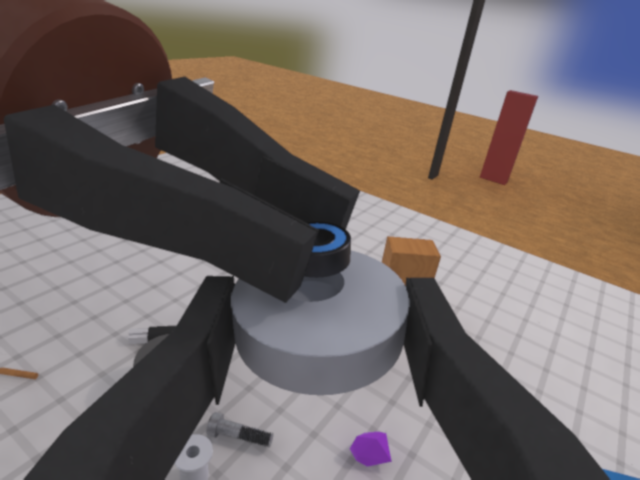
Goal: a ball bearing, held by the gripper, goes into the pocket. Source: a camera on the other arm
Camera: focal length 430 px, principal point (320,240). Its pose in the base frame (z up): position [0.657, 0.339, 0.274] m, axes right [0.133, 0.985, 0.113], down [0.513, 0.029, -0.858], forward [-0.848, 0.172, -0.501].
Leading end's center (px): (316,258)
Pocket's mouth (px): (311,280)
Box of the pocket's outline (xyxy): [277, 262, 344, 301]
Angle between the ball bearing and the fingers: 73°
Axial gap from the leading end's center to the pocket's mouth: 10 mm
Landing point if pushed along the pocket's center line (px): (316,281)
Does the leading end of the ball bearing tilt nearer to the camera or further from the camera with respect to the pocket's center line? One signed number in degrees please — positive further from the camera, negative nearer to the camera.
-1
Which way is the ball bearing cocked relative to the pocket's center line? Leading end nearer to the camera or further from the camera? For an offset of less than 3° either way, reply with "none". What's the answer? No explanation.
none
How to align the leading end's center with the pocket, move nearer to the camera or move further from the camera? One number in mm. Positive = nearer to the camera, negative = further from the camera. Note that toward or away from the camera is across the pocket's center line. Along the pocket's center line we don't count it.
0
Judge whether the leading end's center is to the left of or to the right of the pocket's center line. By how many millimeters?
2 mm right
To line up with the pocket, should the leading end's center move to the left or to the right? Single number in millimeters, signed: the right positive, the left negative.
-2
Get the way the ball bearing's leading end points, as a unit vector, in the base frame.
[0.03, 0.12, -0.99]
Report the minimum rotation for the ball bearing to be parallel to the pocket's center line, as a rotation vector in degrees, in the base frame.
[-1, 1, 0]
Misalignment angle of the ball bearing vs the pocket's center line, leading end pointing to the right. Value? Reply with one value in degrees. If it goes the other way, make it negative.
+1
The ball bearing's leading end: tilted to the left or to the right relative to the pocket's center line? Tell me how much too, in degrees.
1° right
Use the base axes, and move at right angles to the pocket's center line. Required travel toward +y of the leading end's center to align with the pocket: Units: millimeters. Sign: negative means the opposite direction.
-2
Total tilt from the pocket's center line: 2°
